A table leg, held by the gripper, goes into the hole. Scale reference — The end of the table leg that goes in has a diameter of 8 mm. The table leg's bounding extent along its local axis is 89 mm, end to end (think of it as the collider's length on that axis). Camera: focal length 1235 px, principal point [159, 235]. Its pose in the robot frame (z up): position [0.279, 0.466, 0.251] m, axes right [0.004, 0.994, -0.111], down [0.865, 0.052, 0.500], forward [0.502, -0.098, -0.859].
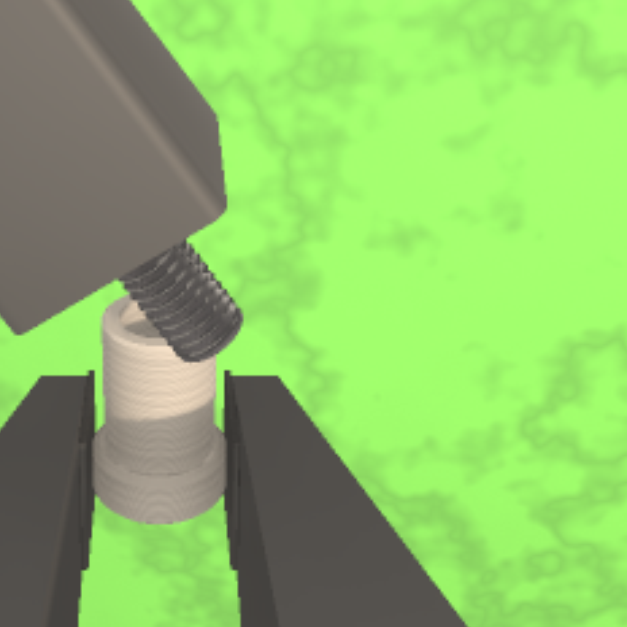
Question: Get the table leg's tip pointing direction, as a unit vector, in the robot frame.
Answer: [0.83, 0.55, -0.04]

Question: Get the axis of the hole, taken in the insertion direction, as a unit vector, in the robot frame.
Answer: [1.00, 0.00, 0.04]

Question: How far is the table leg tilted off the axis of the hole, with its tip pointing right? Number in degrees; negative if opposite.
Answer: 34

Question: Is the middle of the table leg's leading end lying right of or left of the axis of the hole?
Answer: right

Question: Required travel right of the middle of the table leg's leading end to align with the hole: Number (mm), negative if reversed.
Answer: -5.6

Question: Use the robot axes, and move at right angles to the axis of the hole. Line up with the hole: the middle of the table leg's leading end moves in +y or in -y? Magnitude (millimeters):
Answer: -y, 6.7 mm

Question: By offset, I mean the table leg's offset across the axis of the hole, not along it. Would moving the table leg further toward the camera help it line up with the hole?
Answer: No

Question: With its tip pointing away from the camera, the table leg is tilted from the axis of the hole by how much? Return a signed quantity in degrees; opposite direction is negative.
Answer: 1
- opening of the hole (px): [159, 316]
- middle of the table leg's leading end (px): [211, 336]
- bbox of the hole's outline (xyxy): [118, 295, 200, 338]
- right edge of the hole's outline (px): [200, 316]
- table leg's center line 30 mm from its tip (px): [32, 104]
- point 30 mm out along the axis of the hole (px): [159, 62]
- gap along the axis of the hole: 6.1 mm
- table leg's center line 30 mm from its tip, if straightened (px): [218, 49]
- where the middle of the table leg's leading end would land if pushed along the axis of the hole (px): [210, 386]
